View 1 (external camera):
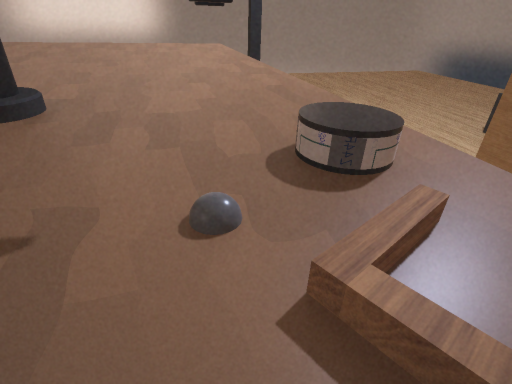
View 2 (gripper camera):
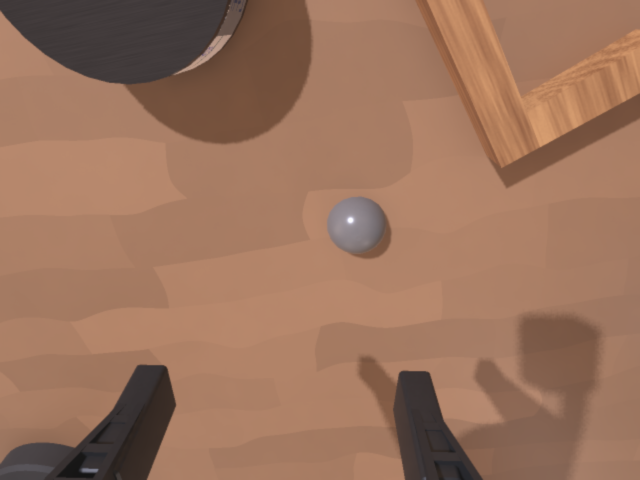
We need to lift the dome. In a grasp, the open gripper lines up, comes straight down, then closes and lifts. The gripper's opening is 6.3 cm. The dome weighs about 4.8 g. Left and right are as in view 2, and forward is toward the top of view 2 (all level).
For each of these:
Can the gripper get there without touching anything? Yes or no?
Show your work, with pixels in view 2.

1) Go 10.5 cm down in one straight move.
Path of the gripper's tip: [283, 388] to [303, 222]
Height above the table: 10.9 cm to 0.4 cm
After 9.5 cm, a finger hits the dome at [367, 238].
Answer: No
